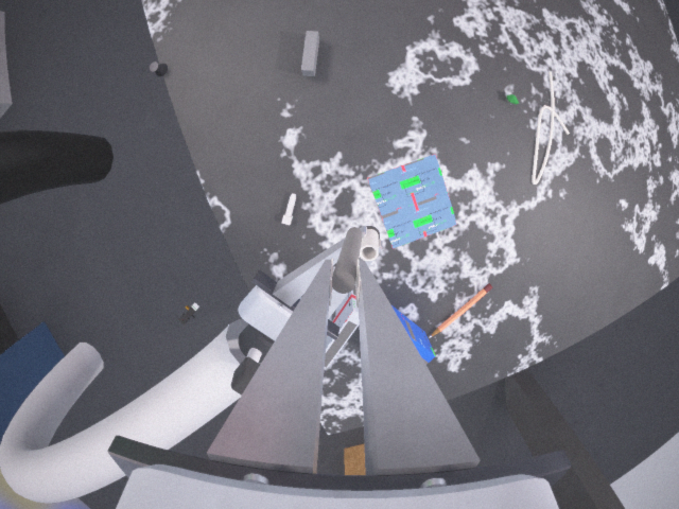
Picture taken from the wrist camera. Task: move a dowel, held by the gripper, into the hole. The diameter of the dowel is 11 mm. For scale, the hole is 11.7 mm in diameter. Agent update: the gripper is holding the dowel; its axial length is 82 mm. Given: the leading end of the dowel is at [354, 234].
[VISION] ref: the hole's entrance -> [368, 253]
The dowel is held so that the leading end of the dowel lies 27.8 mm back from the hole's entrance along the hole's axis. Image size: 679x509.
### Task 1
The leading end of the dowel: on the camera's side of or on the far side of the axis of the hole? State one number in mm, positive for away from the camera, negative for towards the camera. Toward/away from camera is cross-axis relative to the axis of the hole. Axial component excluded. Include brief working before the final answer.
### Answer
Tip at [354, 234], hole at [368, 253]
Gap along the axis ≈ 27.8 mm
Pushed straight in, it lands at [356, 218]
Its miss has a component of 34.0 px towards the camera
Scale that way ≈ 1.13 px/mm
Offset = 34.0 / 1.13 = 30.1 mm
Answer: -30.1
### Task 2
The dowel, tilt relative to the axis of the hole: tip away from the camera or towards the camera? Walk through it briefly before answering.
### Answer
Tip at [354, 234]
50 mm back along its center line: [348, 259]
If it were straight, that would be at [348, 275]
The difference has a component of 15.6 px towards the camera
At about 1.53 px/mm, that's 15.6 / 1.53 = 10.2 mm
Its tail end leans asin(10.2 / 50) = 12° that way, so its tip points away from the camera
Answer: Away
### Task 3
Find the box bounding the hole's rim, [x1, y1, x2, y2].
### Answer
[361, 247, 376, 259]
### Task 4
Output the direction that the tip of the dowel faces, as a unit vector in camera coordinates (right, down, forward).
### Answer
[0.11, -0.32, 0.94]
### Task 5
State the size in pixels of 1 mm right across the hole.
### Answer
1.2
